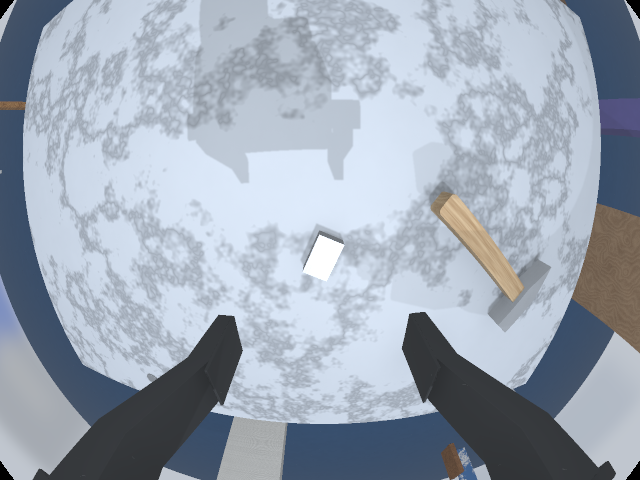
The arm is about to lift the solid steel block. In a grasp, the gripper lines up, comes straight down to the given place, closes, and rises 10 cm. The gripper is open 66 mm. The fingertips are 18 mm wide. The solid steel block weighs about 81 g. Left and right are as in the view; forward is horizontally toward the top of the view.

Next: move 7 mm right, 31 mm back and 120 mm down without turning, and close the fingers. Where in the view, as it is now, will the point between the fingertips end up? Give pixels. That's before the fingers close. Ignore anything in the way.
(328, 274)

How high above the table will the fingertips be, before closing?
5 mm

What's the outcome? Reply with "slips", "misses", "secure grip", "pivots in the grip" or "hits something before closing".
secure grip
